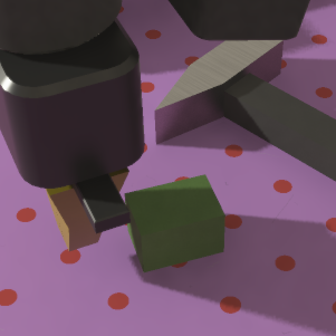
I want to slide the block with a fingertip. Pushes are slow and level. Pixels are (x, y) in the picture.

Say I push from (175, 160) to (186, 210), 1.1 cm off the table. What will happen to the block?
It slides, and turns clockwise by about 25° (seen from above).
